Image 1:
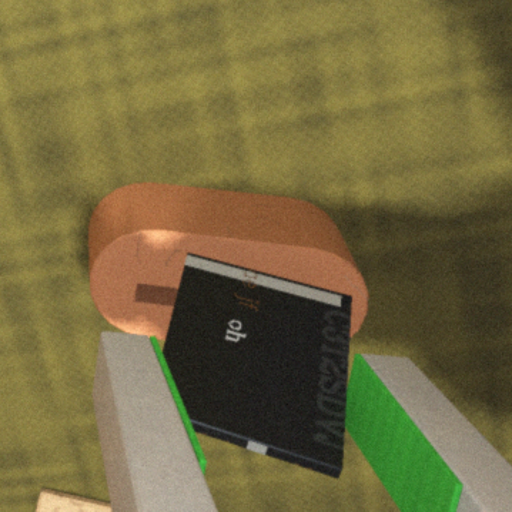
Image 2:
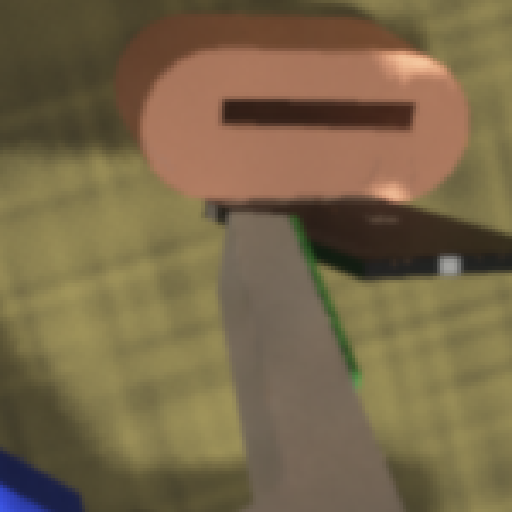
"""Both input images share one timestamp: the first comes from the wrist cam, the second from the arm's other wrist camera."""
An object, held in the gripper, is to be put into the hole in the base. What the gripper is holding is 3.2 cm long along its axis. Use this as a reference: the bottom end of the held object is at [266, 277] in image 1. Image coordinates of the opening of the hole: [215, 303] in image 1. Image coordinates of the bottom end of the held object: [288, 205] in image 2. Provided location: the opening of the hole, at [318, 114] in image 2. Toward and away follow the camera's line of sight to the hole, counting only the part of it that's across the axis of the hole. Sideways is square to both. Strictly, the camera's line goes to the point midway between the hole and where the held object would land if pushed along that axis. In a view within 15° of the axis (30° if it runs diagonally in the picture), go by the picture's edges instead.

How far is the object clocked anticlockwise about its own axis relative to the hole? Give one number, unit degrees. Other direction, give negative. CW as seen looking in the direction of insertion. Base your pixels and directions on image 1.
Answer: -1

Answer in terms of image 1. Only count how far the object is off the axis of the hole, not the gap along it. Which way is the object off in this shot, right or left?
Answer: It's off to the right.

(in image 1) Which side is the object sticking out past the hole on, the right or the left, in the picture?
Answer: right

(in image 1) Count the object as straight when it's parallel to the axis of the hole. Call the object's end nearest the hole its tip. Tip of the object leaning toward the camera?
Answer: Yes

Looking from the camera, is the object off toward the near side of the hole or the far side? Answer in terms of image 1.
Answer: Near side

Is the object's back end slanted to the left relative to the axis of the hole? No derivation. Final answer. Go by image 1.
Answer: yes

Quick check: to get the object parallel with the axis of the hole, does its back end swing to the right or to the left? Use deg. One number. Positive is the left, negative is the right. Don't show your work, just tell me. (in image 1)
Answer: -17

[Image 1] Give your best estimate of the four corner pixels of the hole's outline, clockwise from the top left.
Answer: [137, 284], [298, 304], [293, 322], [134, 302]

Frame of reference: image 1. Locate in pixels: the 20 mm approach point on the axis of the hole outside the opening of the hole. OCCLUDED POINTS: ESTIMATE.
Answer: [233, 380]

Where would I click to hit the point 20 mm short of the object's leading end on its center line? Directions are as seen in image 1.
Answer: [251, 373]

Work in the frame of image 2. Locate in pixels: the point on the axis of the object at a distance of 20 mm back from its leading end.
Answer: [390, 239]

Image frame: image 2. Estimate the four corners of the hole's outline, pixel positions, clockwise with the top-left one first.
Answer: [223, 98], [415, 103], [412, 129], [221, 125]

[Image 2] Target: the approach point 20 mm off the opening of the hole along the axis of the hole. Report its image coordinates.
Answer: [381, 172]

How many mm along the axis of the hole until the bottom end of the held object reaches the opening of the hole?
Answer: 6 mm

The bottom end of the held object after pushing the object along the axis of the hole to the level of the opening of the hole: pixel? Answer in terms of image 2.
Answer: [272, 185]

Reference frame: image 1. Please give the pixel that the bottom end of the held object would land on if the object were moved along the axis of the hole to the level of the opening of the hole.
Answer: [259, 255]

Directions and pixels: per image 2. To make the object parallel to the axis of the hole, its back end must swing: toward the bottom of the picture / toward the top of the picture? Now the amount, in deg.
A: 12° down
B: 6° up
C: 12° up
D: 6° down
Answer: A
